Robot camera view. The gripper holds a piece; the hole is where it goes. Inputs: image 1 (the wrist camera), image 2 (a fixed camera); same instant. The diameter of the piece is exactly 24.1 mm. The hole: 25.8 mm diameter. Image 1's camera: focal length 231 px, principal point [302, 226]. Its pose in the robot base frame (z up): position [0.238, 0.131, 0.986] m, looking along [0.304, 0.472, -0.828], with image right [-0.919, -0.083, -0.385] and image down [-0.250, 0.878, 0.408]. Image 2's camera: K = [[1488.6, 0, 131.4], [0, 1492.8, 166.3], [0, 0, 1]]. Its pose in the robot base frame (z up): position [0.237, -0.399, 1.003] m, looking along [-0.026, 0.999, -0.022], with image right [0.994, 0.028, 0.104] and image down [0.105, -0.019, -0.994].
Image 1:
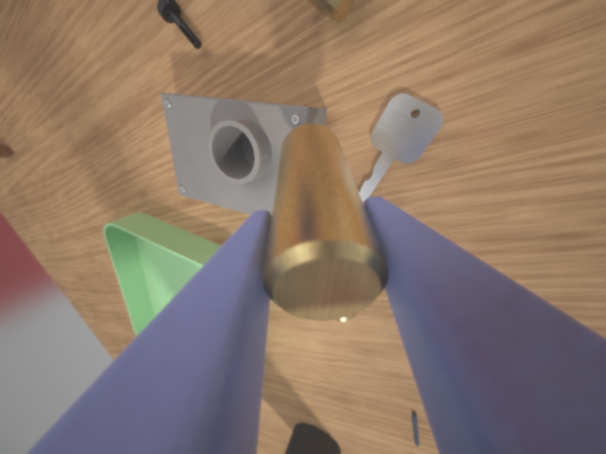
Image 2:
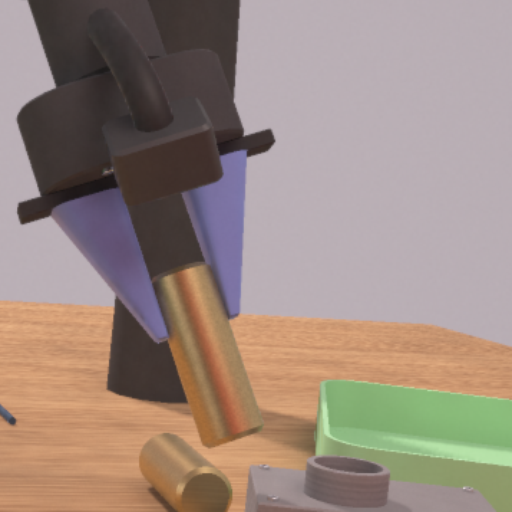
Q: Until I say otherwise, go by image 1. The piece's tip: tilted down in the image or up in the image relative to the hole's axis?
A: up
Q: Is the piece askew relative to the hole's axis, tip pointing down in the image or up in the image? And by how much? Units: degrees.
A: up, 20 degrees
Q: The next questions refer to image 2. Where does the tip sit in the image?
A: [235, 440]
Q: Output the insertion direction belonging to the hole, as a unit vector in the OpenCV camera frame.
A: [-0.10, 0.99, 0.02]
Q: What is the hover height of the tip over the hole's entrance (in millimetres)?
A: 6.1 mm
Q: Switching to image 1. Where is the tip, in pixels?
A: [310, 152]
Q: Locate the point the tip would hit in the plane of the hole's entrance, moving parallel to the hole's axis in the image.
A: [315, 150]
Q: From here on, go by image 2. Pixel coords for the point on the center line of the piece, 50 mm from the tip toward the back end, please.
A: [191, 311]
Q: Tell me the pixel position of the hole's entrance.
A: [348, 464]
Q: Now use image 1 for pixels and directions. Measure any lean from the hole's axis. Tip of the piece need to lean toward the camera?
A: Yes
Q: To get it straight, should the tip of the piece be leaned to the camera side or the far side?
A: Lean it 19° to the camera side.
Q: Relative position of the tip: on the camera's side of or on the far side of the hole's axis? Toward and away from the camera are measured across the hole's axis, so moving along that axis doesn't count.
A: camera's side
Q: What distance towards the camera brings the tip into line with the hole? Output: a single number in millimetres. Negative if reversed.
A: -43.3
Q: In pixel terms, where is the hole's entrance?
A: [232, 153]
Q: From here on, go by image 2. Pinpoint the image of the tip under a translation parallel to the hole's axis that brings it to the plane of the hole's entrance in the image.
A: [233, 456]
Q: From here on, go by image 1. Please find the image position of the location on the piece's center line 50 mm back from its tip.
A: [319, 236]
